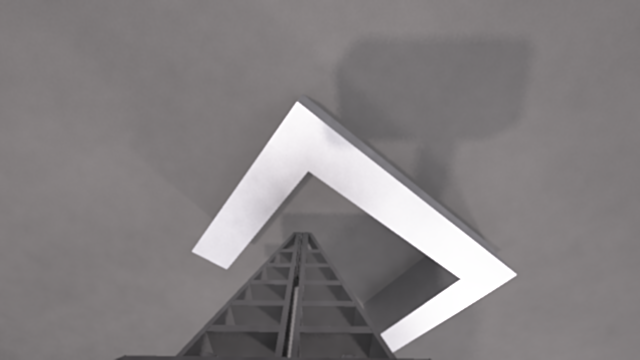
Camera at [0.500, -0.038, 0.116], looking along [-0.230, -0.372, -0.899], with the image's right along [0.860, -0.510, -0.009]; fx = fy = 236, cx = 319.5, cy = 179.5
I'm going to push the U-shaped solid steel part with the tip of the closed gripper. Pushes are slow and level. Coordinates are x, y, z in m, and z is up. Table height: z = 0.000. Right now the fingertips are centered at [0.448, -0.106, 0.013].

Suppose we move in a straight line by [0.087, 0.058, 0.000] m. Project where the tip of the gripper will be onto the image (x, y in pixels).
[416, 36]

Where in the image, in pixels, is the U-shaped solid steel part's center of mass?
[370, 231]

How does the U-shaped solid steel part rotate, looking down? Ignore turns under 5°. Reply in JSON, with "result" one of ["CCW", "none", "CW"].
{"result": "CW"}

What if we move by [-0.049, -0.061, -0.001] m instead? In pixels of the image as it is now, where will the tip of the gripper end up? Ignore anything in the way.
[290, 324]
